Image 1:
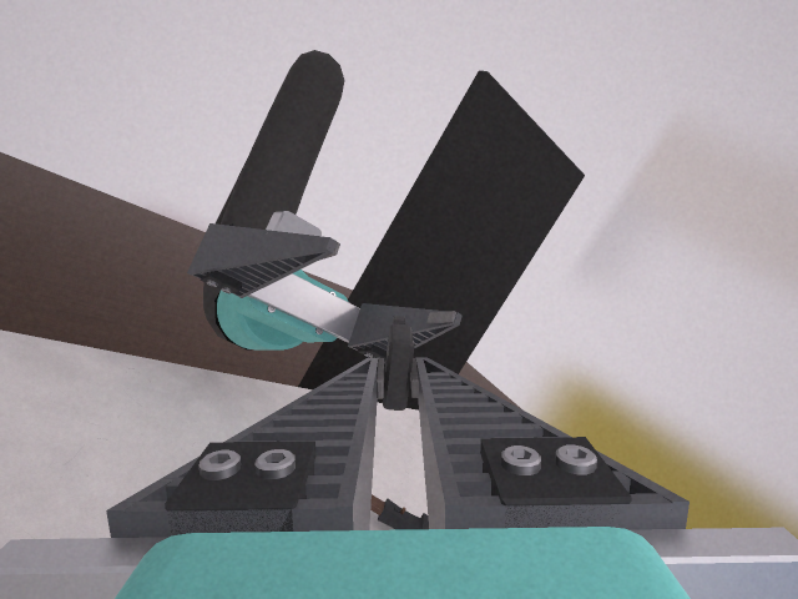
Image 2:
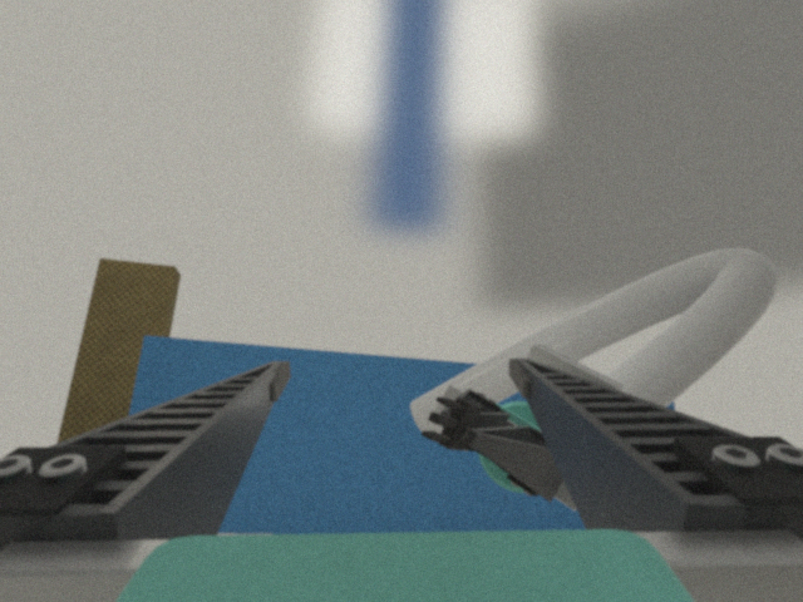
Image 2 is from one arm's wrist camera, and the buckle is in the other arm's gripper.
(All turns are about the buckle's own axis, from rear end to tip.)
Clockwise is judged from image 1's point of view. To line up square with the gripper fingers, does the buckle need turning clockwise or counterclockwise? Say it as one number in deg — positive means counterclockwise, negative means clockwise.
+7
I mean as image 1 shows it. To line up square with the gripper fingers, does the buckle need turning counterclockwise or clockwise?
counterclockwise
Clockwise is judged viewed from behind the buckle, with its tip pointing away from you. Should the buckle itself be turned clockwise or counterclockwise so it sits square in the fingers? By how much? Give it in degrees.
counterclockwise, 7°
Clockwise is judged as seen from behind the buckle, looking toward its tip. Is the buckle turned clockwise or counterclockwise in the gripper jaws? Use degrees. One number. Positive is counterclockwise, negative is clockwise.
-7
